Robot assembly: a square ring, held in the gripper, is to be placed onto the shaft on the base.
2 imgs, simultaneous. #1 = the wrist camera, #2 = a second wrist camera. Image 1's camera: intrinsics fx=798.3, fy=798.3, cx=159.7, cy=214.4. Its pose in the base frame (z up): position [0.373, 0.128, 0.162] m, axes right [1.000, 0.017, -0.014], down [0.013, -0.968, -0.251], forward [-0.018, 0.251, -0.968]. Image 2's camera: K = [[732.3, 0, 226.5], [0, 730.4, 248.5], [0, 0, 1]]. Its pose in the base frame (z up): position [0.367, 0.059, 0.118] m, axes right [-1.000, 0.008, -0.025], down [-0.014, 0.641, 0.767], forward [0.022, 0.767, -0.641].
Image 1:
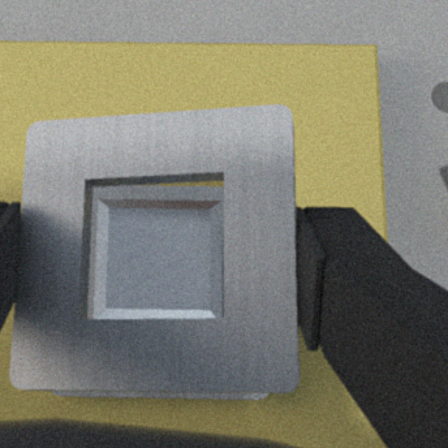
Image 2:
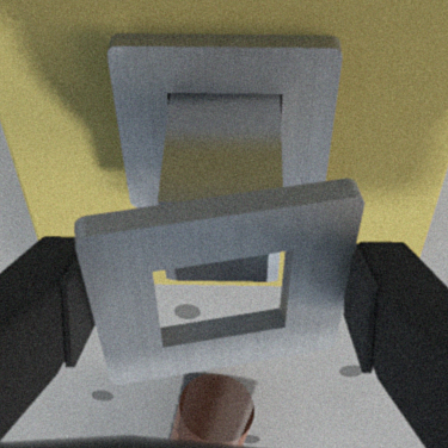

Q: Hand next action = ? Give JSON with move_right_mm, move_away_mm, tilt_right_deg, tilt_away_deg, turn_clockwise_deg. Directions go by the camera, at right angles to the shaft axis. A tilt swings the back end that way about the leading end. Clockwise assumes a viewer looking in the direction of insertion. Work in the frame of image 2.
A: {"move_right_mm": 0.0, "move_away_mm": 0.3, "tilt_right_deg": -12, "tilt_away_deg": 0, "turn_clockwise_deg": 0}
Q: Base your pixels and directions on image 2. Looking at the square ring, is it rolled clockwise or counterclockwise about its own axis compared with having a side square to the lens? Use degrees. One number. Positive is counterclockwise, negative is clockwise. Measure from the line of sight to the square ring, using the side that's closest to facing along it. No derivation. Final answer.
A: -7
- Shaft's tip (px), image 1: (158, 258)
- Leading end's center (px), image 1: (157, 251)
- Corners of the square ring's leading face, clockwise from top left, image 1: (37, 131), (293, 114), (300, 394), (20, 390)
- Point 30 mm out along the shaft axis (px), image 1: (154, 208)
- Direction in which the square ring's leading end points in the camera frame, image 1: [0.23, 0.26, 0.94]
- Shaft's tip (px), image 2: (220, 252)
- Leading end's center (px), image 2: (219, 281)
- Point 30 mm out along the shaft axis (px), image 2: (214, 417)
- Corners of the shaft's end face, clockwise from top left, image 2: (169, 219), (270, 221), (267, 282), (175, 280)
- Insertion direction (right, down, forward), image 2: [0.02, -0.77, 0.64]
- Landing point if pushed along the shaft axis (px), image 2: (220, 251)
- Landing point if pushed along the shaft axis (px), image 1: (158, 260)
